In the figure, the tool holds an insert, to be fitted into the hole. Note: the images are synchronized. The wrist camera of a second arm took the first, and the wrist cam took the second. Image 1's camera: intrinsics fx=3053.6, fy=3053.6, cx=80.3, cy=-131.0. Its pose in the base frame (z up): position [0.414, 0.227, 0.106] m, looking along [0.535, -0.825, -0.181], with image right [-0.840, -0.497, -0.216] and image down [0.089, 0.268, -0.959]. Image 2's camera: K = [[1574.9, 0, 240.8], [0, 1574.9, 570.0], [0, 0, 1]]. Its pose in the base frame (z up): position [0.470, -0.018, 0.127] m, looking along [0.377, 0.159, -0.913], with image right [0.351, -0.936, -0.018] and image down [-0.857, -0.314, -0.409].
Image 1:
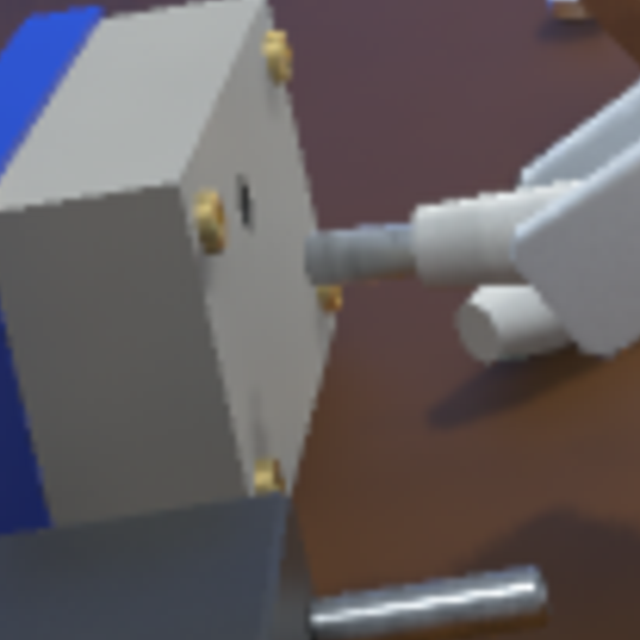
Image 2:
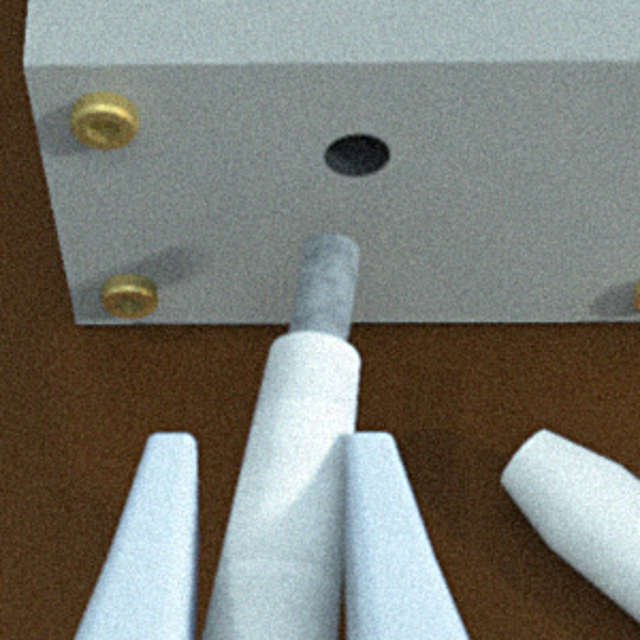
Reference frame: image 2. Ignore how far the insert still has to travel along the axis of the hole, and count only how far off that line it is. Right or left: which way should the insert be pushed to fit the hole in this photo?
It should be pushed to the right.
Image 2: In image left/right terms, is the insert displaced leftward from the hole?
Yes
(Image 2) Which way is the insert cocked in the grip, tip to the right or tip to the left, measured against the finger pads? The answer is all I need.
Right
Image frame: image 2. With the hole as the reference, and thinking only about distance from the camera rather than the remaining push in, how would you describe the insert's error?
Further from the camera than the target
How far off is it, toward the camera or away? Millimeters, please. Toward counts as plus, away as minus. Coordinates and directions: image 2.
-5.4 mm
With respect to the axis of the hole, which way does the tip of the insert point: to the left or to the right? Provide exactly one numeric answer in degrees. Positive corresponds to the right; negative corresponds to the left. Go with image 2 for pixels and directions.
8
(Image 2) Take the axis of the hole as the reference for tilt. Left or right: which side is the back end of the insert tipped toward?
Left
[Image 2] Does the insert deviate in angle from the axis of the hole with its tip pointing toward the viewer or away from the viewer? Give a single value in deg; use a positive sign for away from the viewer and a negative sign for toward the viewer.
1
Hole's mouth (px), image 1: [245, 203]
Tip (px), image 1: [311, 260]
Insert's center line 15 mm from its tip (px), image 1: [475, 242]
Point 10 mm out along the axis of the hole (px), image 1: [355, 186]
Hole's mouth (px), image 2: [357, 155]
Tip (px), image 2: [331, 249]
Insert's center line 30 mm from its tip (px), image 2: [279, 579]
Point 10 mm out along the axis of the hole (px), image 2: [360, 259]
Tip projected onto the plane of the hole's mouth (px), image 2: [330, 198]
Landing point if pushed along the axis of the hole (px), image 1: [255, 269]
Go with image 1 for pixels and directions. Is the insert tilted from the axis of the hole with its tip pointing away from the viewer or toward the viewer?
Away
